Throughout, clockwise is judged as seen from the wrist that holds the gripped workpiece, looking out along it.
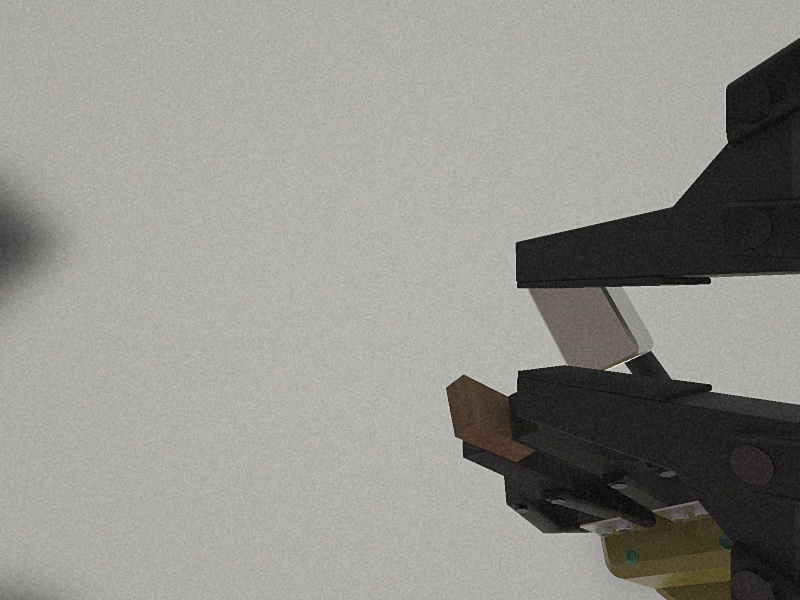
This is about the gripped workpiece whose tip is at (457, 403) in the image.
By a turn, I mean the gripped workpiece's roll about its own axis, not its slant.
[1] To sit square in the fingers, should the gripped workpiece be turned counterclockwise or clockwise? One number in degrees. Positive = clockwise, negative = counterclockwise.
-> -11

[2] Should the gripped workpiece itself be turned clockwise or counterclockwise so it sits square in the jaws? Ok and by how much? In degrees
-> Counterclockwise, 11 deg
